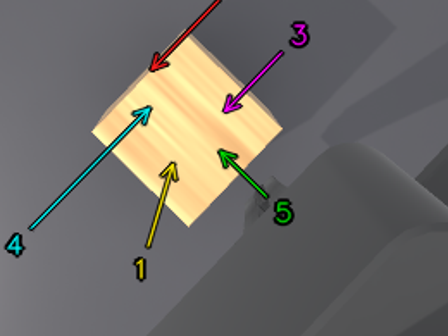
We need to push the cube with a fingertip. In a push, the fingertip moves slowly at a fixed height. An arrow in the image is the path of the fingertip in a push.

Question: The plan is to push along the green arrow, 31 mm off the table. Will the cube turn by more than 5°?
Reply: No
